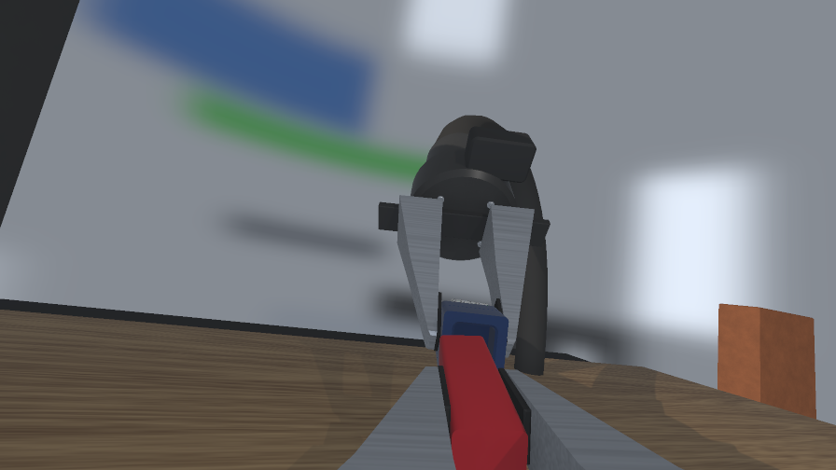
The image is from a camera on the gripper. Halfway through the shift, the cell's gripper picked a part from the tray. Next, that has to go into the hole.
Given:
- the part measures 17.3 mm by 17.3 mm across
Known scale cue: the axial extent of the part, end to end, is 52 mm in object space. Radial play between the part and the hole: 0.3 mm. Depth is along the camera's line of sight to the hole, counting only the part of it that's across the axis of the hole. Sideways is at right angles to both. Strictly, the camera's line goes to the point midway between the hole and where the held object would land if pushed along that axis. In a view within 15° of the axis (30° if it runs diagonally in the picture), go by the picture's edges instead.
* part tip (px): (461, 356)
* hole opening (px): (473, 346)
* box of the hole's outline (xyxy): [450, 323, 496, 369]
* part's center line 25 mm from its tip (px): (470, 394)
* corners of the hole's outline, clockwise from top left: (455, 323), (496, 327), (492, 369), (450, 364)
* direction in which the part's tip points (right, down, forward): [0.01, -0.10, 1.00]
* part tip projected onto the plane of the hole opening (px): (457, 346)
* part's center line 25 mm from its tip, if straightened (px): (471, 385)
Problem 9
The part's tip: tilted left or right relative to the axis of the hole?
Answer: right
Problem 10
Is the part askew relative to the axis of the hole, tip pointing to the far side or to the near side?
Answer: near side
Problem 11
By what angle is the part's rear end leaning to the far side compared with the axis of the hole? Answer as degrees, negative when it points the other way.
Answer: 6
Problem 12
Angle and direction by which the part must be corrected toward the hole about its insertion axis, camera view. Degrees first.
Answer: 5° clockwise
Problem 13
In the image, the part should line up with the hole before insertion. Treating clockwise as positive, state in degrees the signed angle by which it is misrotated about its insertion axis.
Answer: -5°
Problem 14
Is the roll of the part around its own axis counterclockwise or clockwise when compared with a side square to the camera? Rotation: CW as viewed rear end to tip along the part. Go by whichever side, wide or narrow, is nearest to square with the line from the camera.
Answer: clockwise
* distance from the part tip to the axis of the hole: 6.9 mm
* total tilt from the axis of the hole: 7°
